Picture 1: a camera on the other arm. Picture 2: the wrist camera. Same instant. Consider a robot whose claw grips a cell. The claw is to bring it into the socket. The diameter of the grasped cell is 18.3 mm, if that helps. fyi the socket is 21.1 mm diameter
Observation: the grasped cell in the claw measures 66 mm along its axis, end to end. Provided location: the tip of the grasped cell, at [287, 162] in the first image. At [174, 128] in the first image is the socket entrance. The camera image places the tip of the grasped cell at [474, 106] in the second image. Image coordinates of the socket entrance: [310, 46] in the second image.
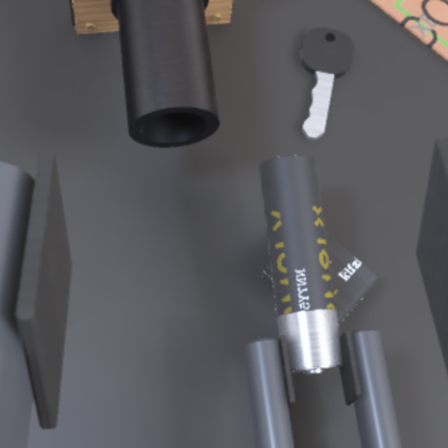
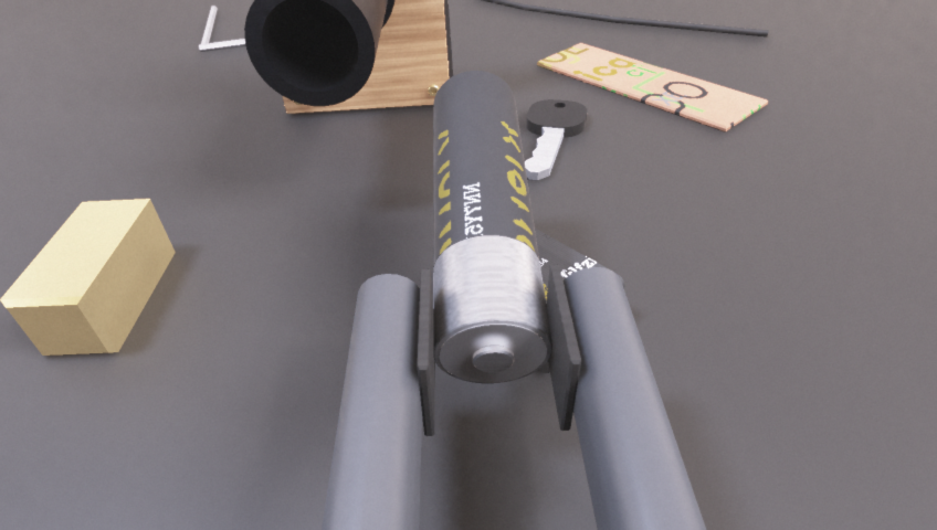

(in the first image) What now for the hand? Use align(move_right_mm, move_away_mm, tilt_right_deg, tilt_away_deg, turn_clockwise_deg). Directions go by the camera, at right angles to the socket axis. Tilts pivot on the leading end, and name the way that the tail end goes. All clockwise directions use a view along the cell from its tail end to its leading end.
align(-33.7, -16.6, 1, -9, 0)
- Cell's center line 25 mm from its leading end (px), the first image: [296, 239]
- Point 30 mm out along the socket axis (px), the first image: [184, 218]
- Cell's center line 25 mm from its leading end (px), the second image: [480, 181]
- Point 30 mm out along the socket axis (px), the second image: [283, 106]
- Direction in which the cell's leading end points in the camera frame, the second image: [-0.04, -0.76, 0.65]
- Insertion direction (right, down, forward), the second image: [-0.03, -0.65, 0.76]
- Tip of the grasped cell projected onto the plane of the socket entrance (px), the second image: [472, 88]
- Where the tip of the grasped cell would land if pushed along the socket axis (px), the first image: [282, 135]
